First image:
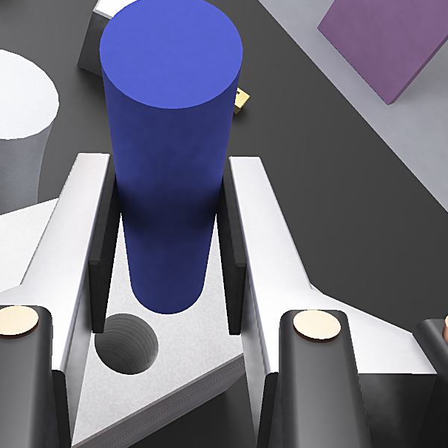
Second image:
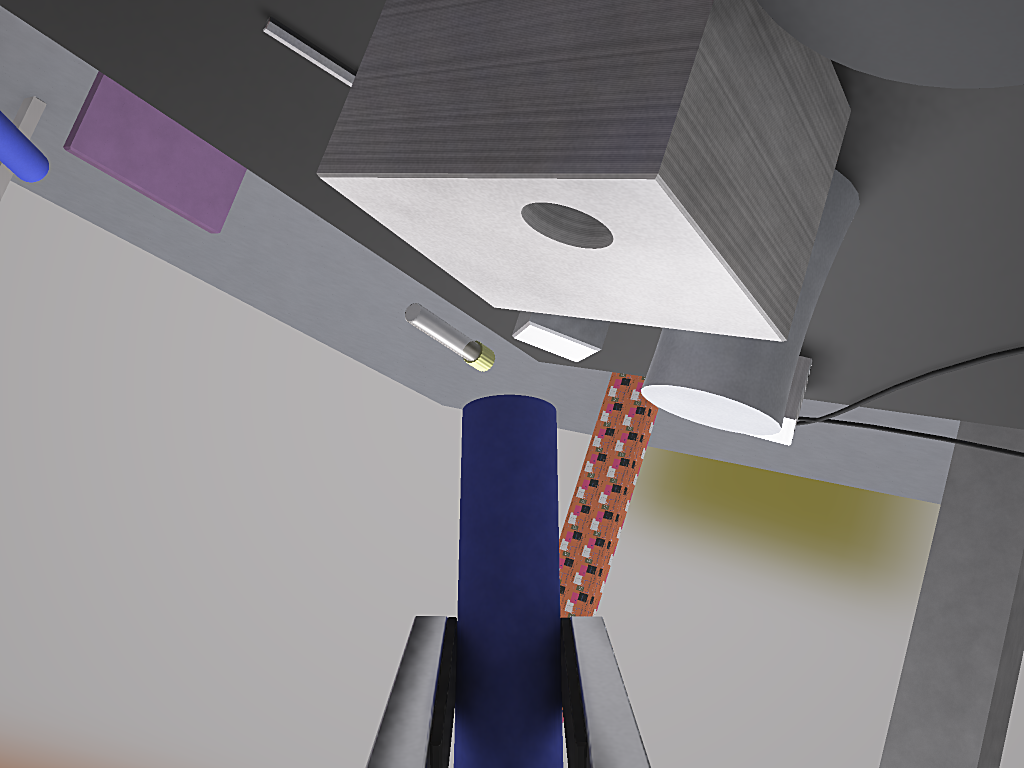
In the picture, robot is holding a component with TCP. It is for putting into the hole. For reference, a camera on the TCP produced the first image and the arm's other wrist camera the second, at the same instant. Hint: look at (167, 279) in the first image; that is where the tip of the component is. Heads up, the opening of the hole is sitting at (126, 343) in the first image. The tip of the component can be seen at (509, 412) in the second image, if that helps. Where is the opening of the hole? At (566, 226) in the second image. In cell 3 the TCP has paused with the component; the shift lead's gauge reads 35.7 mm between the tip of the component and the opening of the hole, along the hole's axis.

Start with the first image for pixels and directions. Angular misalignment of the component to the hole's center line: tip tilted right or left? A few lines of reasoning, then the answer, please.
Tip at (167, 279)
50 mm back along its center line: (169, 163)
If it were straight, that would be at (268, 126)
The difference has a component of 95.0 px left
At about 6.18 px/mm, that's 95.0 / 6.18 = 15.4 mm
Its back end leans asin(15.4 / 50) = 18° that way, so its tip points right
Final answer: Right
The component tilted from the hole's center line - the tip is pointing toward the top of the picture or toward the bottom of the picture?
Up
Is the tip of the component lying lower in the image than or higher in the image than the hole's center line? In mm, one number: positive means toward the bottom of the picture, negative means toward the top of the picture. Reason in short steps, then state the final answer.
Tip at (167, 279), hole at (126, 343)
Gap along the axis ≈ 35.7 mm
Pushed straight in, it lands at (123, 345)
Its miss has a component of 3.1 px toward the bottom of the picture
Scale that way ≈ 3.49 px/mm
Offset = 3.1 / 3.49 = 0.9 mm
Final answer: 0.9
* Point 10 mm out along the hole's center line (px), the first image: (137, 326)
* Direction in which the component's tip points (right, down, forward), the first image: [-0.04, 0.39, 0.92]
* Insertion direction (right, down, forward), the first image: [-0.35, 0.53, 0.77]
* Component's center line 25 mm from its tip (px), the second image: (509, 557)
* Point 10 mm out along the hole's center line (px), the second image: (549, 276)
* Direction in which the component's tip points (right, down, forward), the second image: [0.00, -0.92, 0.38]
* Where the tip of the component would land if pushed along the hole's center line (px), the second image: (572, 226)
